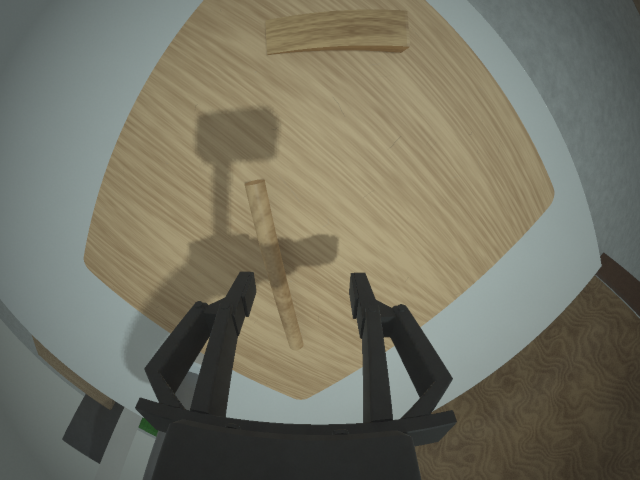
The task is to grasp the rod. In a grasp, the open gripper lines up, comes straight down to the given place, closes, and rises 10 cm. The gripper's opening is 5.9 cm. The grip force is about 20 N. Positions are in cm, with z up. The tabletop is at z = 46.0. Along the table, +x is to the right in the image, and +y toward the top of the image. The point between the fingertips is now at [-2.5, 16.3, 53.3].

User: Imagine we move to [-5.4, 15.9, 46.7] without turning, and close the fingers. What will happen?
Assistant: It's held firmly, and lifts cleanly.
